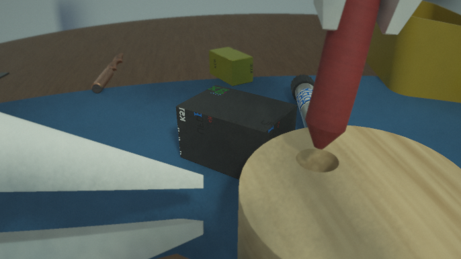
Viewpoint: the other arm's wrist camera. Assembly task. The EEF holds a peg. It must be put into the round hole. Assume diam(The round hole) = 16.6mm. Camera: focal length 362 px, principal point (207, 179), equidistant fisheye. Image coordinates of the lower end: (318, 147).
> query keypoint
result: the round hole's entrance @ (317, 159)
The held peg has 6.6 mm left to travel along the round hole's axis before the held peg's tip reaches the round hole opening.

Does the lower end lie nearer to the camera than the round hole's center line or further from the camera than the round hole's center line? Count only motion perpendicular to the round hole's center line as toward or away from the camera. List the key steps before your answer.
Lower end at (318, 147), round hole at (317, 159)
Gap along the axis ≈ 6.6 mm
Pushed straight in, it lands at (316, 162)
Its miss has a component of 2.7 px nearer to the camera
Scale that way ≈ 1.42 px/mm
Offset = 2.7 / 1.42 = 1.9 mm
=> nearer
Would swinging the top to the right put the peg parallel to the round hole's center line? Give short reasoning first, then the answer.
Lower end at (318, 147)
50 mm back along its center line: (354, 10)
If it were straight, that would be at (333, 7)
The difference has a component of 22.6 px to the right
At about 3.13 px/mm, that's 22.6 / 3.13 = 7.2 mm
Its top leans asin(7.2 / 50) = 8° that way, so its lower end points to the left
=> no
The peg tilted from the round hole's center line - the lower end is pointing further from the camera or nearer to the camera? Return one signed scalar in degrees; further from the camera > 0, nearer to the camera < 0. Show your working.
If it were straight, the peg would be seen about 60° from end-on
It's seen about 70° from end-on
Its top leans 70 - 60 = 10° further from the camera, so its lower end points nearer to the camera
=> -10
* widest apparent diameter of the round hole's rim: 43 px
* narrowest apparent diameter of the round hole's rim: 23 px
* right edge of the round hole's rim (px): (339, 163)
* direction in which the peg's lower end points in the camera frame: [-0.15, 0.86, 0.49]
